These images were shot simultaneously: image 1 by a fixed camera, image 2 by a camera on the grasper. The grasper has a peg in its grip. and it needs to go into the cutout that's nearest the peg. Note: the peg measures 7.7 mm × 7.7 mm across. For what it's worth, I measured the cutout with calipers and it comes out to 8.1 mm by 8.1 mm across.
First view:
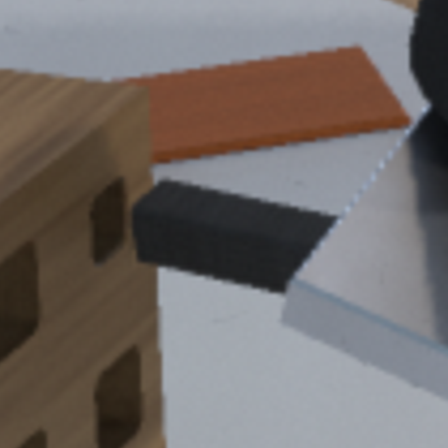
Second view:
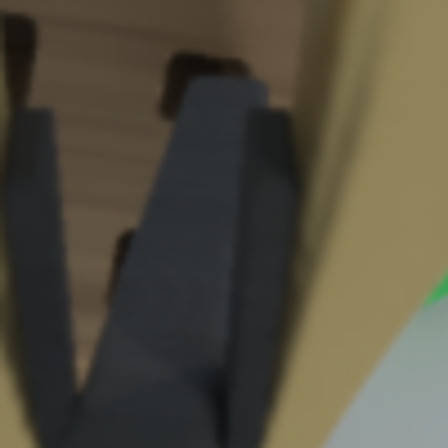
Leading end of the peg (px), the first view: [152, 220]
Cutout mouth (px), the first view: [109, 221]
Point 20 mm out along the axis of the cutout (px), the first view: [264, 242]
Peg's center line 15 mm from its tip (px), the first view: [257, 243]
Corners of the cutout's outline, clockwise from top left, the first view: [91, 202], [124, 175], [127, 240], [94, 268]
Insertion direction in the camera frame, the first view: [-0.95, -0.05, 0.32]
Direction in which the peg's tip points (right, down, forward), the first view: [-0.88, -0.08, 0.47]
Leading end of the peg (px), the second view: [227, 112]
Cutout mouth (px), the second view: [203, 92]
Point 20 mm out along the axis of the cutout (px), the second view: [217, 170]
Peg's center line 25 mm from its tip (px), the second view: [202, 213]
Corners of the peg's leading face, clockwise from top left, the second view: [189, 74], [269, 79], [265, 150], [187, 144]
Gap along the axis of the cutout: 4 mm
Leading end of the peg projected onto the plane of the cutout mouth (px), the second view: [224, 97]
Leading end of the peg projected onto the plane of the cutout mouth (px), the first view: [118, 215]
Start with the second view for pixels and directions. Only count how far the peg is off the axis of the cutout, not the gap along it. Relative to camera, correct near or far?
Near
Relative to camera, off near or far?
Far
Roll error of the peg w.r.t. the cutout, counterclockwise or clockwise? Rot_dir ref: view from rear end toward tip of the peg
Counterclockwise
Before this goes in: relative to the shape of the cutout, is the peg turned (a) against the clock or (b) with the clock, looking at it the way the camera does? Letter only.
a
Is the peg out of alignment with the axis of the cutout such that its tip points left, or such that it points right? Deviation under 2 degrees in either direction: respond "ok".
Right
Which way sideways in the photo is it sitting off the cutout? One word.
right
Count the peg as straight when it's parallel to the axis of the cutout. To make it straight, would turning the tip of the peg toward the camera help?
Yes
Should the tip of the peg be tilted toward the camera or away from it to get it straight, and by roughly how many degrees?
Toward the camera, 4°
